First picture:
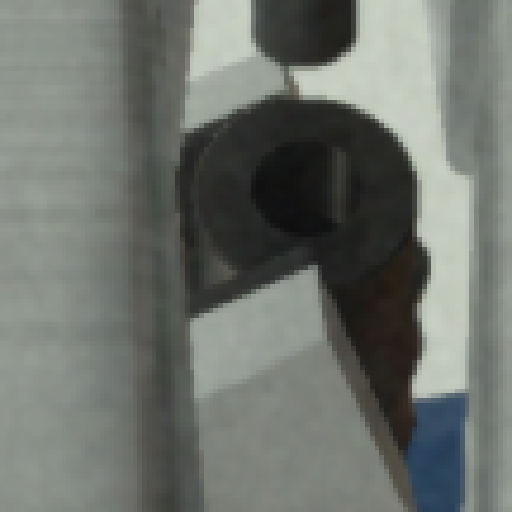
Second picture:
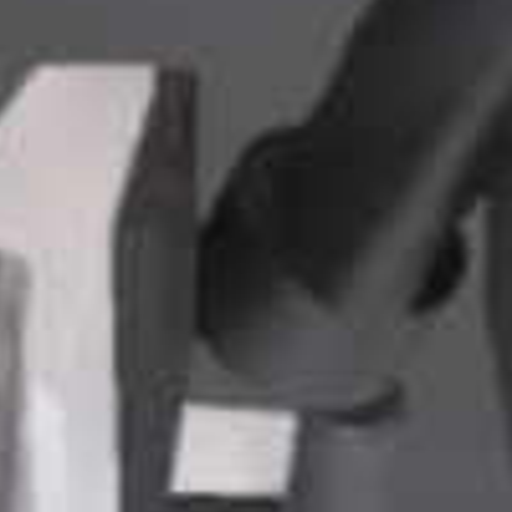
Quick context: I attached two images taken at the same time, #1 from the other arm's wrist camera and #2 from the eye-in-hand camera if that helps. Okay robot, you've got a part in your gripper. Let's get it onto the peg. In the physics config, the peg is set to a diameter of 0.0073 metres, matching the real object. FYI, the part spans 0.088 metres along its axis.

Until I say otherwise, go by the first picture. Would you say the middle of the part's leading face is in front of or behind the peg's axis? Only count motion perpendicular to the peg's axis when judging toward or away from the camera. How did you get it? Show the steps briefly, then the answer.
The first picture: leading end at x=306, y=186, peg at x=304, y=45
The second picture: leading end at x=292, y=313, peg at x=354, y=393
Let g be the gap along the axis, d the offset away from the first picture's camera, and s the offset to the right in the first picture
s ≈ 0.1 mm
In the first picture it looks 9.1 mm out along the axis: 0.84 g - 0.54 d = 9.1
In the second picture it looks -4.7 mm across the axis (right is positive): 0.97 d - 0.24 s = -4.7
Solving: g = 7.7 mm, d = -4.8 mm
=> in front
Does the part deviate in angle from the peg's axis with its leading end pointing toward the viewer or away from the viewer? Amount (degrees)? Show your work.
Leading end at x=306, y=186
10 mm back along its center line: x=303, y=277
If it were straight, that would be at x=306, y=311
The difference has a component of 29.5 px away from the viewer
At about 10.2 px/mm, that's 29.5 / 10.2 = 2.9 mm
Its tail end leans asin(2.9 / 10) = 17° that way, so its leading end points toward the viewer
=> toward, 17°
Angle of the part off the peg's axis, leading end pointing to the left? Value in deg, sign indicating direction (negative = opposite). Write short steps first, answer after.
Leading end at x=306, y=186
10 mm back along its center line: x=303, y=277
If it were straight, that would be at x=306, y=311
The difference has a component of 2.7 px to the left
At about 14.33 px/mm, that's 2.7 / 14.33 = 0.2 mm
Its tail end leans asin(0.2 / 10) = 1° that way, so its leading end points to the right
=> -1
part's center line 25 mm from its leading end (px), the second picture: x=467, y=25
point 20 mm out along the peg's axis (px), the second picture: x=395, y=173
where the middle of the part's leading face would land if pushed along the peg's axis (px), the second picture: x=281, y=392
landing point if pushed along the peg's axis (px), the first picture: x=306, y=87
